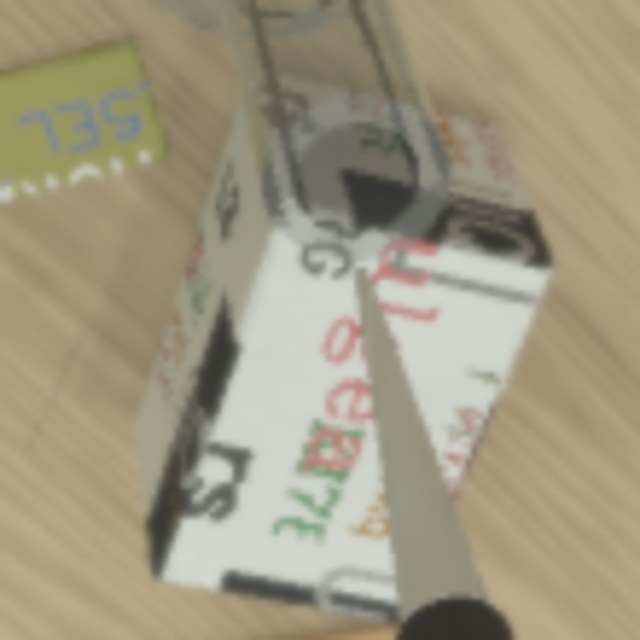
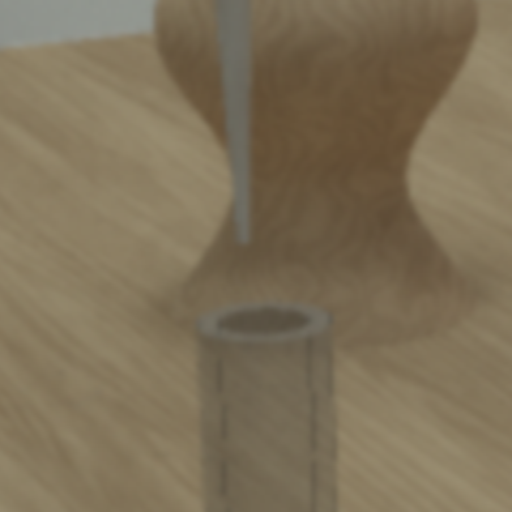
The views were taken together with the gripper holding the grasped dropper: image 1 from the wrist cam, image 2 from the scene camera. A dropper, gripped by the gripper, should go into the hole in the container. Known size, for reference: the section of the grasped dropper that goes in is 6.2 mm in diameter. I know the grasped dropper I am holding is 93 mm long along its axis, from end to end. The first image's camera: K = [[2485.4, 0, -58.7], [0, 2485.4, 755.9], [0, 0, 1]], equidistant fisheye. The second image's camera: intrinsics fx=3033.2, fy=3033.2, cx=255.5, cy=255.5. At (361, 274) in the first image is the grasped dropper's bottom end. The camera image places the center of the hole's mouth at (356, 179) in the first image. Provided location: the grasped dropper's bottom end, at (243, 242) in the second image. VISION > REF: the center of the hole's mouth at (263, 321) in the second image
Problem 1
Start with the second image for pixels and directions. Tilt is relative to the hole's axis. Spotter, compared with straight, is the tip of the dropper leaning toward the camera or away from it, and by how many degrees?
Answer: Toward the camera, 2°
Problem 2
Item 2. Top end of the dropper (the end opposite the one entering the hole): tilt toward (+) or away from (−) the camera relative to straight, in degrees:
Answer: -2°
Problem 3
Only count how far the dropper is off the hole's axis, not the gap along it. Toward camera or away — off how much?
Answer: 2.5 mm toward the camera.
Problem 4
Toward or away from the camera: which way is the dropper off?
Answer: Toward the camera
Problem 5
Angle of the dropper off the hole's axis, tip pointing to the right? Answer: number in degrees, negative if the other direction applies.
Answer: 0
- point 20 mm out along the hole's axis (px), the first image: (393, 305)
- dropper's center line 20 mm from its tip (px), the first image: (394, 406)
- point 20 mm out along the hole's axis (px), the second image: (257, 151)
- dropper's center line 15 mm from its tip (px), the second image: (237, 111)
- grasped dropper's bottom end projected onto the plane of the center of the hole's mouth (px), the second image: (246, 328)
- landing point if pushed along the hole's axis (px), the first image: (343, 211)
